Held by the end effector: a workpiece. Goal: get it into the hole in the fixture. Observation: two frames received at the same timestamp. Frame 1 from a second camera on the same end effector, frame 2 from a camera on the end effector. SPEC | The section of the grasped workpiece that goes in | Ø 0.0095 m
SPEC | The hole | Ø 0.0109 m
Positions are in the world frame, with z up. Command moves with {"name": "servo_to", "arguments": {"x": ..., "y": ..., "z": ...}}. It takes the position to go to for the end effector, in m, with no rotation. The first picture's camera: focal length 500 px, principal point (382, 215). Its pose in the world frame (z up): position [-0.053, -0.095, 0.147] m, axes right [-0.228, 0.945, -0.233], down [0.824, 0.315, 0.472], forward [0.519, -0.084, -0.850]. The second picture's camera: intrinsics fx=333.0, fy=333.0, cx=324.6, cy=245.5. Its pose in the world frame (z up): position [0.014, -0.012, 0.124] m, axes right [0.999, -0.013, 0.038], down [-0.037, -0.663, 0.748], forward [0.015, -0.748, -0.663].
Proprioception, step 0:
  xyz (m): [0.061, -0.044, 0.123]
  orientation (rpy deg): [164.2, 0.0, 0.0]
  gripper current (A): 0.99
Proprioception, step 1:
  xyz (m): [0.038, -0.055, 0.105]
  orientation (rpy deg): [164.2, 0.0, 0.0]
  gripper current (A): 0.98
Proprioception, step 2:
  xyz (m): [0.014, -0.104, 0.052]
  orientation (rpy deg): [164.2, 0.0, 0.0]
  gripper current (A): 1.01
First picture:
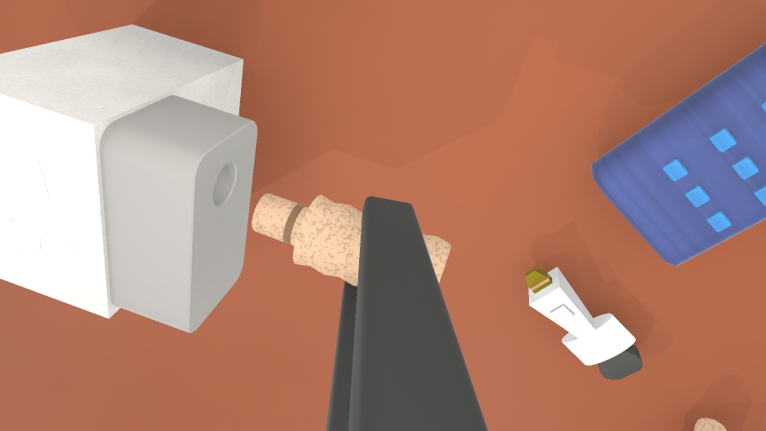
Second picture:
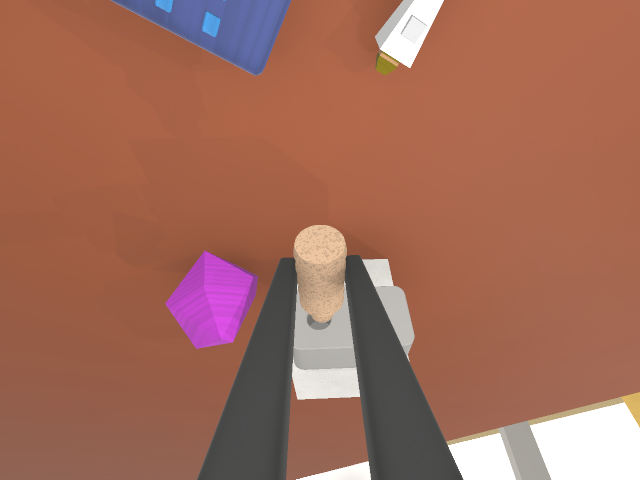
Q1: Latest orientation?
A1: [164.2, 0.0, 0.0]

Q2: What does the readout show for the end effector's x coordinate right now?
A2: 0.014

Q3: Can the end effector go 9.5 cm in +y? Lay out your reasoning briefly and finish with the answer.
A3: Now at [0.014, -0.104, 0.052]
Move by [0.000, 0.095, 0.000]
x: 0.014 + 0.000 = 0.014
y: -0.104 + 0.095 = -0.009
z: 0.052 + 0.000 = 0.052
Answer: {"name": "servo_to", "arguments": {"x": 0.014, "y": -0.009, "z": 0.052}}
